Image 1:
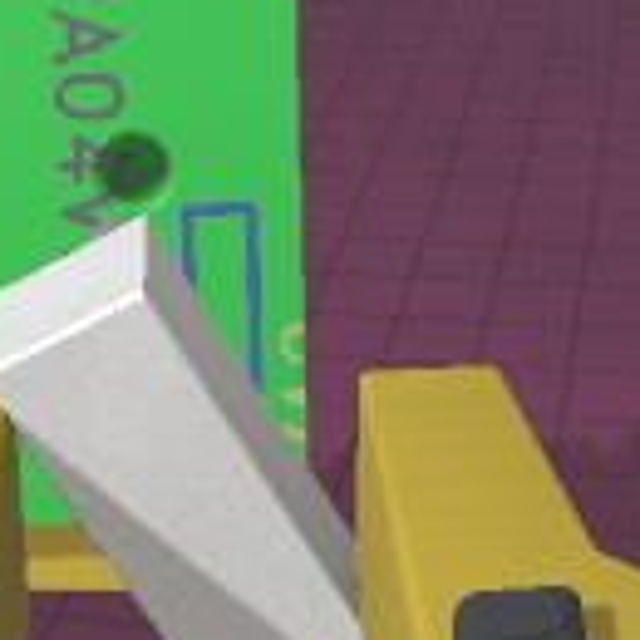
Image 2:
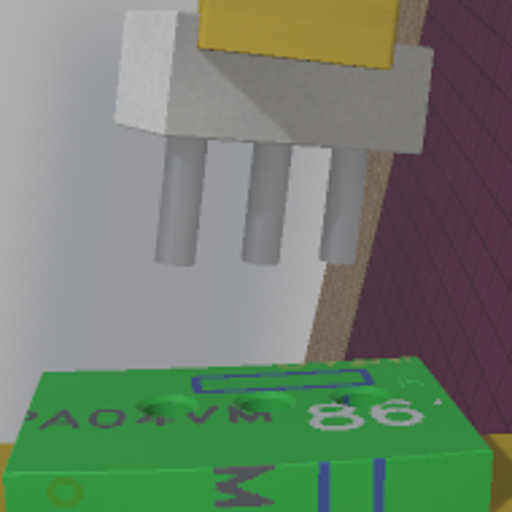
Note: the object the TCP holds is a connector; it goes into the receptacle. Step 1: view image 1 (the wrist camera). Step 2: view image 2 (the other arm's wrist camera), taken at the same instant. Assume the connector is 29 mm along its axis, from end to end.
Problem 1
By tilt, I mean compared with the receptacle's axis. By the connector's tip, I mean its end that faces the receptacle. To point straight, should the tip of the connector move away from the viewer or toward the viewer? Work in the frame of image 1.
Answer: away

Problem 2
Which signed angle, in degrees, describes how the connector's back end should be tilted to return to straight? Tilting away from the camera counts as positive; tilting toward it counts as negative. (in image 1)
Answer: -7.7°

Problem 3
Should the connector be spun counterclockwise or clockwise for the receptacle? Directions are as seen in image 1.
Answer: Clockwise

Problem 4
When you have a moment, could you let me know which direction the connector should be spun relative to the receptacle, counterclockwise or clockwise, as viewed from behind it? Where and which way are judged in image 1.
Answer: Clockwise

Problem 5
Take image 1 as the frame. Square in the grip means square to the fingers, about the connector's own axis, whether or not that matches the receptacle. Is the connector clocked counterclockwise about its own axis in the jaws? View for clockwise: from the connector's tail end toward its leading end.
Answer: yes

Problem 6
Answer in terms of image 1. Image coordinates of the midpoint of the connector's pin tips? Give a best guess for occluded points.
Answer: (191, 355)

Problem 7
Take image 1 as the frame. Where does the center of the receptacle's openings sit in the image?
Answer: (141, 297)

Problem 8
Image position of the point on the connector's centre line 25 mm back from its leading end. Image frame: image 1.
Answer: (196, 509)

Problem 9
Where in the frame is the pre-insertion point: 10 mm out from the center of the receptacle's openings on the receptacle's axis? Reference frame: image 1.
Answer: (138, 331)

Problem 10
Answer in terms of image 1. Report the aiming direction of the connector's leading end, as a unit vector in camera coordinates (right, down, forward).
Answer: [0.01, -0.22, 0.98]

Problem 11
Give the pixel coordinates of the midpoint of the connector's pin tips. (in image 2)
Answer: (259, 261)

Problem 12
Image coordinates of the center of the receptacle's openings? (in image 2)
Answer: (264, 401)

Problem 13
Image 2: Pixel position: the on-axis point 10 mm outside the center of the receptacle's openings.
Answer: (263, 323)

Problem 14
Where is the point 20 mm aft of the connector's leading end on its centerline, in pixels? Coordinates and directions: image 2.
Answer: (278, 100)

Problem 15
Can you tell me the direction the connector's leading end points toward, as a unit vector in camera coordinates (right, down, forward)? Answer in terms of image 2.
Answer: [-0.11, 0.99, 0.12]

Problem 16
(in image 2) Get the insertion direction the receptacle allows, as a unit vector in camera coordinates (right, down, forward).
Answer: [0.03, 0.99, 0.14]

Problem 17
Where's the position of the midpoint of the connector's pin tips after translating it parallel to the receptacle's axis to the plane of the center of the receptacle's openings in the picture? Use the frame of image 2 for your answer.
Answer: (262, 389)

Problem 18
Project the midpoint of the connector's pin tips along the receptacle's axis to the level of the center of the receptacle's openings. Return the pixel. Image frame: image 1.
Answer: (191, 296)
